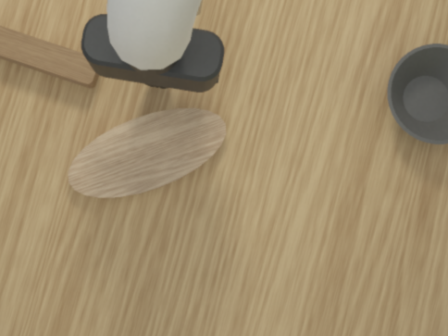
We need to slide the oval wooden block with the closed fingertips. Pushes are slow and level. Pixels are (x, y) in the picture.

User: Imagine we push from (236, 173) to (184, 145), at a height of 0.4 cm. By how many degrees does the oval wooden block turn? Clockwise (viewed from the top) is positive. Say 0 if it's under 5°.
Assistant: -18

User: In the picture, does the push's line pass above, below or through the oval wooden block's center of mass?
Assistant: Above it
